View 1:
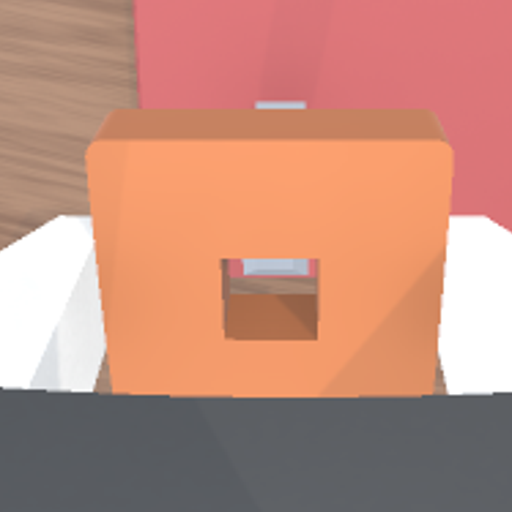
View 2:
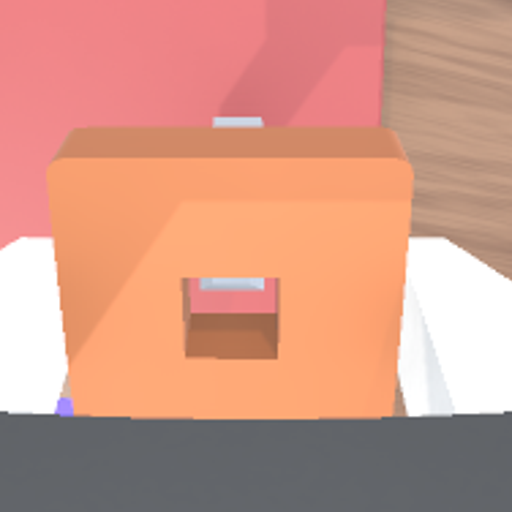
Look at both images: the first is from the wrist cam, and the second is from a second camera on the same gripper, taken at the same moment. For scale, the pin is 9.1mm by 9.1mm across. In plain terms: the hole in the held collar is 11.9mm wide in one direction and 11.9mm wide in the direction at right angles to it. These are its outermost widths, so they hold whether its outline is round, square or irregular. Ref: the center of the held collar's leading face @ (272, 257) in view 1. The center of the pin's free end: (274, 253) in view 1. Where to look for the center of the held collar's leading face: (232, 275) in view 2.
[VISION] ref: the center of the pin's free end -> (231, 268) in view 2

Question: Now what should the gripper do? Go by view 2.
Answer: It's lined up and straight, so slide it straight on.
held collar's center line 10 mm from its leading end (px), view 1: (270, 295)
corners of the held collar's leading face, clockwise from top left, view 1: (103, 108), (440, 108), (419, 381), (130, 379)
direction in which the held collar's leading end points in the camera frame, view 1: [0.00, -0.34, 0.94]
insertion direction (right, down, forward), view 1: [0.00, -0.34, 0.94]
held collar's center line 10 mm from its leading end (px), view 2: (231, 314)
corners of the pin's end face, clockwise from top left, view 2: (212, 251), (249, 251), (249, 284), (213, 284)
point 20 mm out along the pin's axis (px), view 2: (226, 348)
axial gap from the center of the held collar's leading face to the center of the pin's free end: 1.5 mm
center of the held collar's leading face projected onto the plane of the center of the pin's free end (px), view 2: (233, 270)
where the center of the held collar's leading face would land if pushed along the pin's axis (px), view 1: (272, 251)
